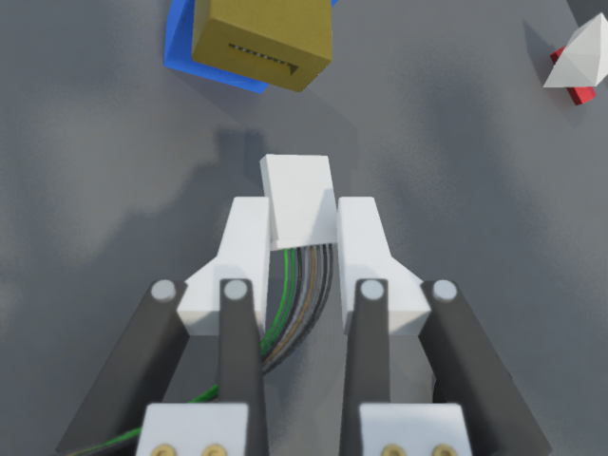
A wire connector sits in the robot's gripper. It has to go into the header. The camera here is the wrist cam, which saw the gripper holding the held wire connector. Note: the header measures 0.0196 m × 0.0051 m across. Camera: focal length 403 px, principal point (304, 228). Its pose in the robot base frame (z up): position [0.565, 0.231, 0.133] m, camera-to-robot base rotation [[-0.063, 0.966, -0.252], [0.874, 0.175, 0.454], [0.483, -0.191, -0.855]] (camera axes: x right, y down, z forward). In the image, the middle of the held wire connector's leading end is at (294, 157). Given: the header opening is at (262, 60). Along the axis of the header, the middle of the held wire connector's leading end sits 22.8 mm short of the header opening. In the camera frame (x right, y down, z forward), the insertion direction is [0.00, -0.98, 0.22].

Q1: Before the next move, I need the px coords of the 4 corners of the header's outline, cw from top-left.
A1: (229, 43), (299, 66), (290, 76), (222, 54)

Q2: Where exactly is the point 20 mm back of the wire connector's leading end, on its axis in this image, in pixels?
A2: (305, 228)

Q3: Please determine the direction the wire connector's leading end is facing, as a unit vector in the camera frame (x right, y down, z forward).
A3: [-0.15, -0.98, 0.13]

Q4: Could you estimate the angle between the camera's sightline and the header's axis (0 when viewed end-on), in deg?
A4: 55.0°

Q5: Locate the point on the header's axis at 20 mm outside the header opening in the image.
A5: (260, 130)

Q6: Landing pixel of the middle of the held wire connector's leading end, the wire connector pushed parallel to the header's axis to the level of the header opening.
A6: (294, 83)

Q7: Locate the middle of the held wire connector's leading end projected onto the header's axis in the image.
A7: (259, 141)

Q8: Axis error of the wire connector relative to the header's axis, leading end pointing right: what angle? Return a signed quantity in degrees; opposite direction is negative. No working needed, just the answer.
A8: -9.2

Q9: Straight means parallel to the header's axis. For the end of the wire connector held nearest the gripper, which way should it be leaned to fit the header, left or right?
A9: left

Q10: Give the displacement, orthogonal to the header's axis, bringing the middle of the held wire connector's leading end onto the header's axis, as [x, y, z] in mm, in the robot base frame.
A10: [0.9, -12.3, 5.1]

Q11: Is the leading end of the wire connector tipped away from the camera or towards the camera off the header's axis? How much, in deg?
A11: towards, 4.6°

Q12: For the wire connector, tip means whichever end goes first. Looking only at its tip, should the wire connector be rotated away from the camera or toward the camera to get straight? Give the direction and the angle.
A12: Away from the camera, 4.6°

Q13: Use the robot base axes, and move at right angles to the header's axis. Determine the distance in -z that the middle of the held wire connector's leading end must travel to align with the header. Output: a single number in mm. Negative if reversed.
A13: -5

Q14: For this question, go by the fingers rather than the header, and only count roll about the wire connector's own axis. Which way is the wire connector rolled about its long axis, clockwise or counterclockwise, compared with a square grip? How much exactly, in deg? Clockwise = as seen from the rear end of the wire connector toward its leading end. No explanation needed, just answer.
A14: clockwise, 28.8°

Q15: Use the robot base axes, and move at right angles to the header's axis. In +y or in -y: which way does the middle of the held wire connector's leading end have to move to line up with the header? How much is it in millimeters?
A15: -y, 12 mm

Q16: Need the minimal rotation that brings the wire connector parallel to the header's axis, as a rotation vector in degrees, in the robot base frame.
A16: [0, 0, -10]

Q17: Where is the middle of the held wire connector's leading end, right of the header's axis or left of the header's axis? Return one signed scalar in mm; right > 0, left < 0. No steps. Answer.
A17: 9

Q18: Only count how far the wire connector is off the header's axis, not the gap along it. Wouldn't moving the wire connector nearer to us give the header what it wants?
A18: Yes

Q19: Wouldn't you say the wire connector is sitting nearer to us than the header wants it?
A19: No
